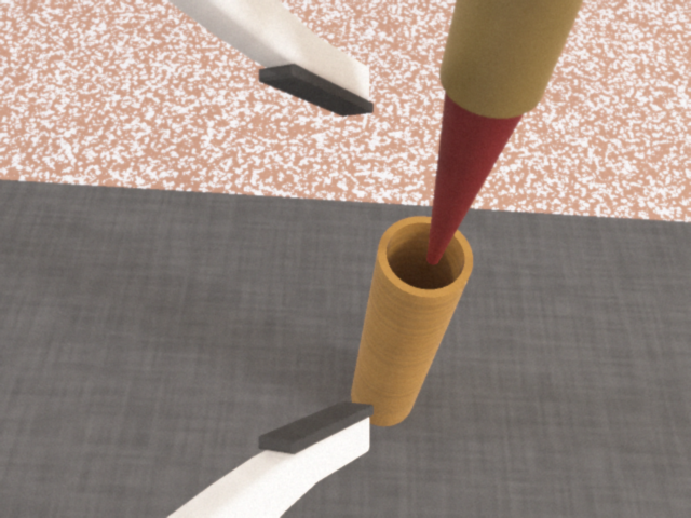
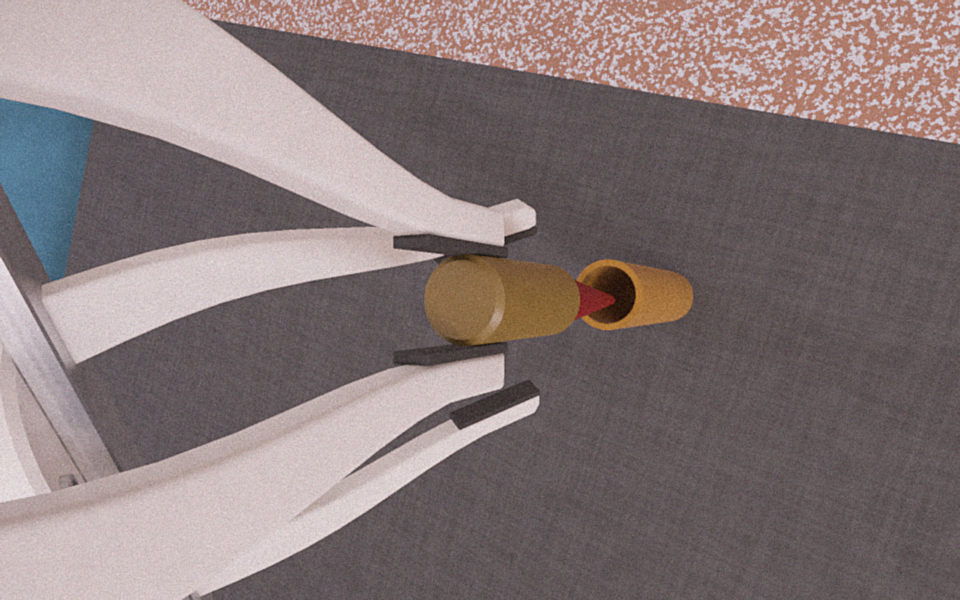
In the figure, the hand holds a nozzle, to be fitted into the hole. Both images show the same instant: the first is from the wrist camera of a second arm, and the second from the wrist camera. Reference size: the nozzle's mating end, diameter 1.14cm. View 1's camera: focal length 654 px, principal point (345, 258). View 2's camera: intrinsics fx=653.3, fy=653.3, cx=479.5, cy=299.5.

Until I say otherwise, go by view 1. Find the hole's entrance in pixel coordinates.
(425, 255)
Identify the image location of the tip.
(432, 259)
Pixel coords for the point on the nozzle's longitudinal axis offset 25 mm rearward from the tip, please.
(460, 174)
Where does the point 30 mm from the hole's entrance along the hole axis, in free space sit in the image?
(458, 147)
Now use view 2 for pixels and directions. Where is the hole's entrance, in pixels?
(606, 294)
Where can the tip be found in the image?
(610, 299)
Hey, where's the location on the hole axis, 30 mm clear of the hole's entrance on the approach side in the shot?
(566, 293)
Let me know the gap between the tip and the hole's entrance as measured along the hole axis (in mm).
0
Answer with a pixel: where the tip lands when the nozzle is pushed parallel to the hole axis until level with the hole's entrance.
(610, 299)
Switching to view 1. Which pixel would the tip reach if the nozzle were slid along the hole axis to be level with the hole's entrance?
(432, 260)
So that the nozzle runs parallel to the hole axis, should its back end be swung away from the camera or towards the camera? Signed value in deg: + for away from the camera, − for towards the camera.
0
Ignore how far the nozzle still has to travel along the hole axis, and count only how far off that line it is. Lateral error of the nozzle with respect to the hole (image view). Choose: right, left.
Right
